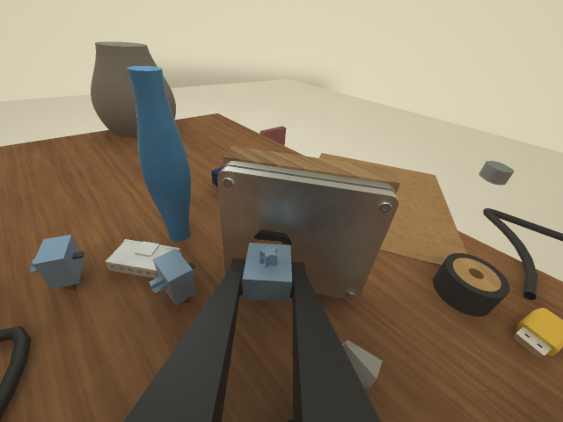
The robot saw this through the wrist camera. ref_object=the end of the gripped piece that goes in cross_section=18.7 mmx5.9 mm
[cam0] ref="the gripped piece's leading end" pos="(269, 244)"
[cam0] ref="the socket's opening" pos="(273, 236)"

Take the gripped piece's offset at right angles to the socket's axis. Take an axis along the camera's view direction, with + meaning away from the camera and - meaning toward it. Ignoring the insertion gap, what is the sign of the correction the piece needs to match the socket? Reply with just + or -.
-

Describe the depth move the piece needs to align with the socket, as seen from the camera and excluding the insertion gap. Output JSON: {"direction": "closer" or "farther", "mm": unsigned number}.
{"direction": "closer", "mm": 2}

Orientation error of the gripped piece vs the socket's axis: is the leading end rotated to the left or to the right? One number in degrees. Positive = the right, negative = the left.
-9.0

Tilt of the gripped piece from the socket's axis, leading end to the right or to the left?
left

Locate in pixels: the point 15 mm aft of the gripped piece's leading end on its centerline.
(268, 267)

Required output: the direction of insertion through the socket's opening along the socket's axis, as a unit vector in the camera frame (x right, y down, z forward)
[0.17, -0.57, 0.80]

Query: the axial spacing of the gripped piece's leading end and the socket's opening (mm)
4

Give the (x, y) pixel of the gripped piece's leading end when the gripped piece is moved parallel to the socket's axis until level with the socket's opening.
(271, 239)
